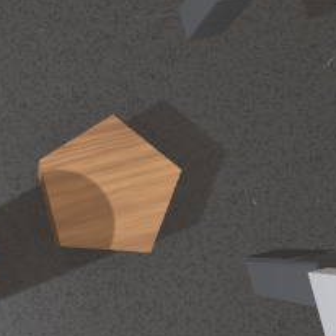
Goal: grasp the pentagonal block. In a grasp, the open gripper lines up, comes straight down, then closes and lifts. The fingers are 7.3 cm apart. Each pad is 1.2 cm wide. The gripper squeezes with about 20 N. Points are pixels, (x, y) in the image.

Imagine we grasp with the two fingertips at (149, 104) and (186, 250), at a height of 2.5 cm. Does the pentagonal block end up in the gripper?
No.
